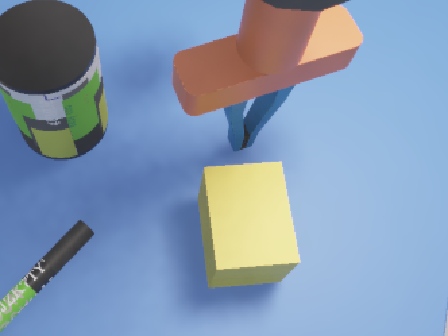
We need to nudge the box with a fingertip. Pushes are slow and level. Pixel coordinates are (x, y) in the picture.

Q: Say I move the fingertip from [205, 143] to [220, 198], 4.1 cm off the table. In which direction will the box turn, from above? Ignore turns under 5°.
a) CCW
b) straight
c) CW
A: a
